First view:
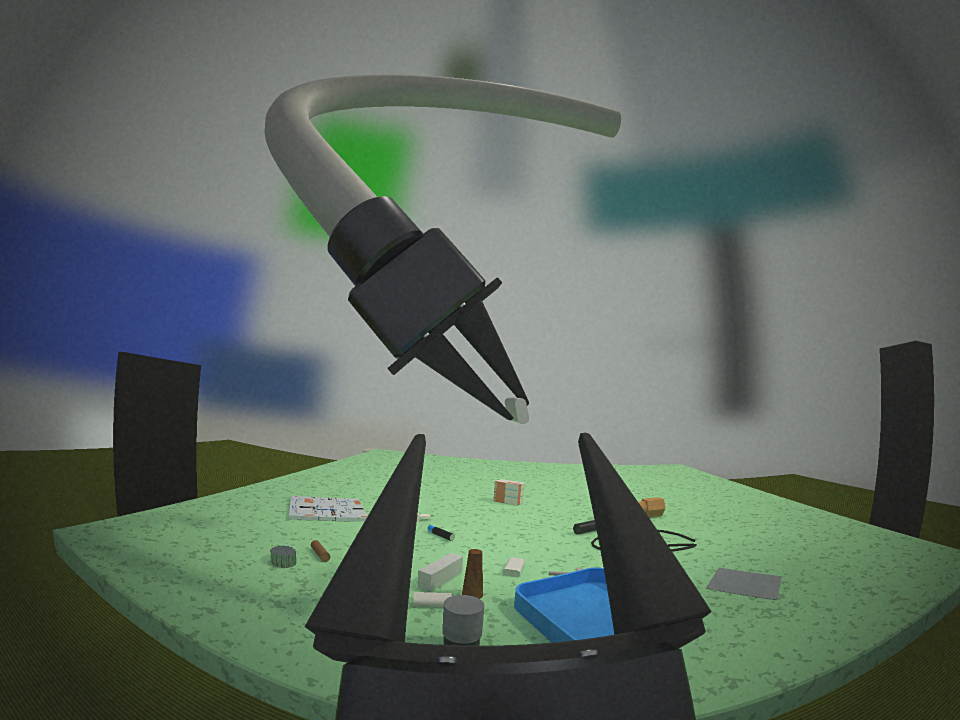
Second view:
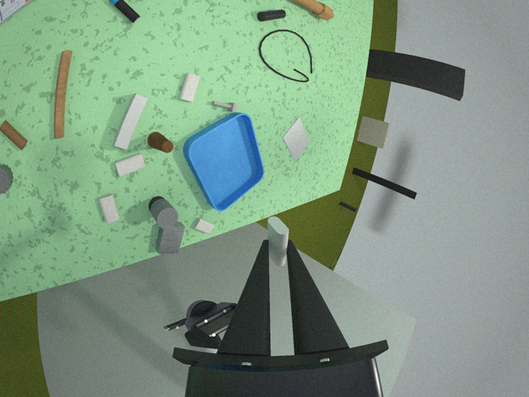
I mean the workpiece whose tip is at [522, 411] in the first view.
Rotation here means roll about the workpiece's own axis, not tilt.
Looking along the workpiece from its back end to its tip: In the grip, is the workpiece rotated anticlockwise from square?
yes
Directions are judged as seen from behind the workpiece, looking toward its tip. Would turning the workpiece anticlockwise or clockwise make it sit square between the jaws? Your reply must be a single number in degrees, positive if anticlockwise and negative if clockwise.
-29
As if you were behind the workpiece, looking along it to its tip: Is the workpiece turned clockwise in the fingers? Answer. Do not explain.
no
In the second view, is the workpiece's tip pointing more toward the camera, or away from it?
away
